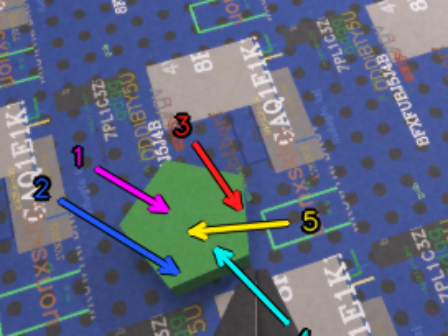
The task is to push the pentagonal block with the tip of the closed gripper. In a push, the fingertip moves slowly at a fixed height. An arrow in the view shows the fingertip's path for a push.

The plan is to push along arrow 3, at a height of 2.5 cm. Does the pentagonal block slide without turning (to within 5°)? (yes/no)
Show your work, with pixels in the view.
The push goes from (195, 144) to (238, 207).
In the view, it goes mostly down.
The center of mass is at (192, 226). Projected to the push's height, it's at (190, 221).
The push's line passes right of the center of mass.
Pushing down, right of the center of mass, turns it clockwise.
Answer: no
